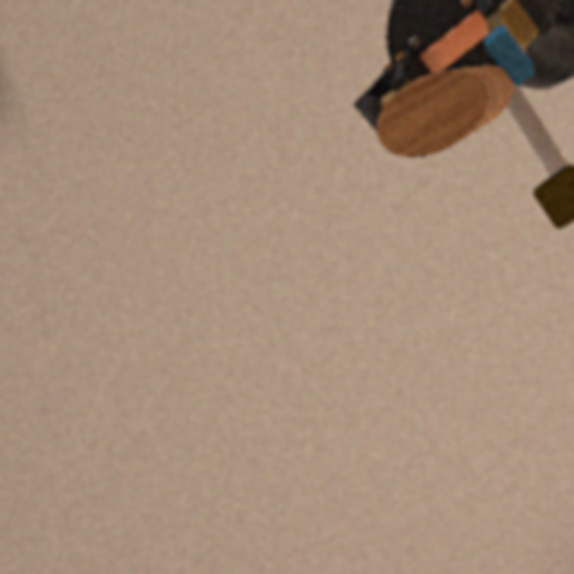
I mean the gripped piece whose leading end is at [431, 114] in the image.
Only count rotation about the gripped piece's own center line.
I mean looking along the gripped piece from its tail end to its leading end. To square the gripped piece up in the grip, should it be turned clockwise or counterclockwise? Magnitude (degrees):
clockwise, 9°

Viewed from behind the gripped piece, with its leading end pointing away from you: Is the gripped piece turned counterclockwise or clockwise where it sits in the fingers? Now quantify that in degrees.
counterclockwise, 9°

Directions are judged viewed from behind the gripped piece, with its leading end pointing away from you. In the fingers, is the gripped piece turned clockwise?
no

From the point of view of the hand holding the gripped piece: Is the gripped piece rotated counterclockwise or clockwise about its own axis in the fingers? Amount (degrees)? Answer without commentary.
counterclockwise, 9°
